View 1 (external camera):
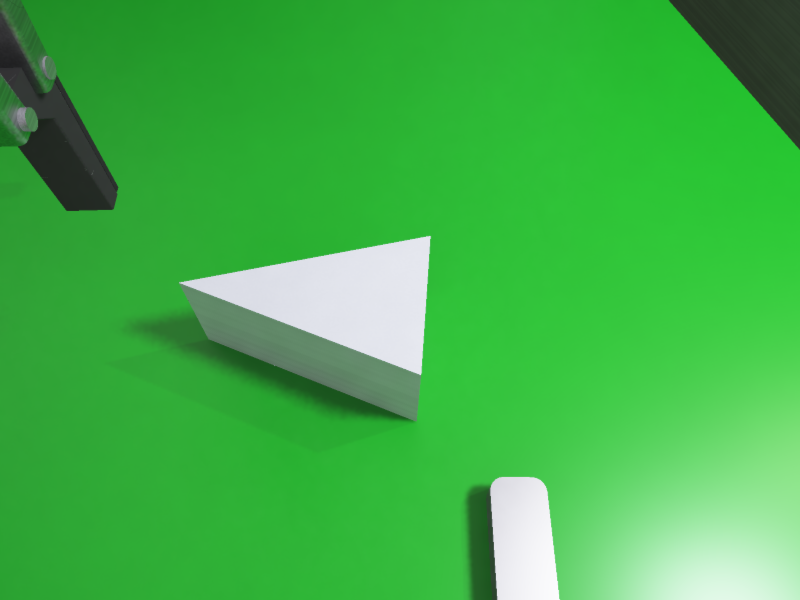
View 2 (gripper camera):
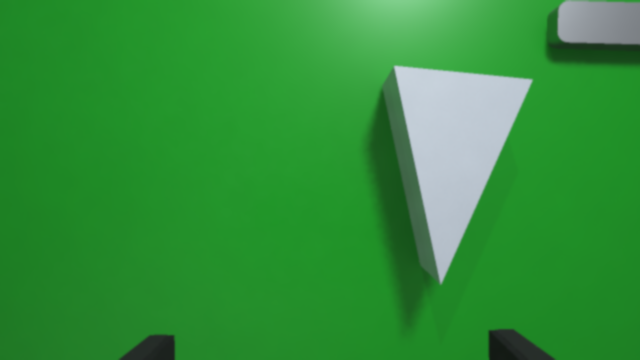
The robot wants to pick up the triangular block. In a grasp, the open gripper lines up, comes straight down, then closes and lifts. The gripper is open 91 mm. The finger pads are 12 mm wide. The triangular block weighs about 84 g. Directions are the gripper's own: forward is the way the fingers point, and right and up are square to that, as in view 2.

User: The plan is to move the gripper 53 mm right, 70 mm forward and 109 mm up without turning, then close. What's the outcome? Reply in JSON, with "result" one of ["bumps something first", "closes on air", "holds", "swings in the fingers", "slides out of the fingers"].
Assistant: {"result": "closes on air"}
